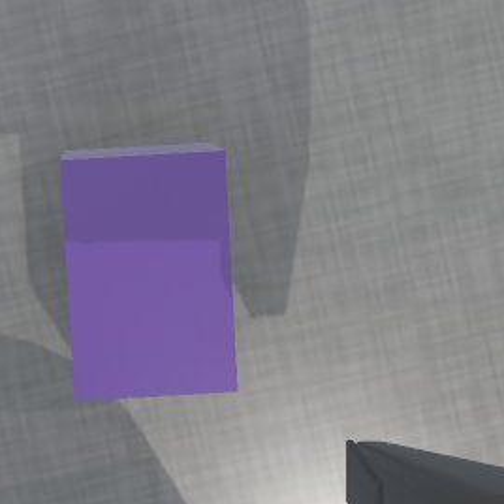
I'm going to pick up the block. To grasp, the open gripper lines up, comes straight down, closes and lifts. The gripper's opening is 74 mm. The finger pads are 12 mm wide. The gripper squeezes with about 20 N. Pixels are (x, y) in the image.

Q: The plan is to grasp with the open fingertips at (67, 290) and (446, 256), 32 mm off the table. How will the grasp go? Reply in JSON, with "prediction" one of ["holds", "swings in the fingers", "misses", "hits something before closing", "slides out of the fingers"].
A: {"prediction": "misses"}
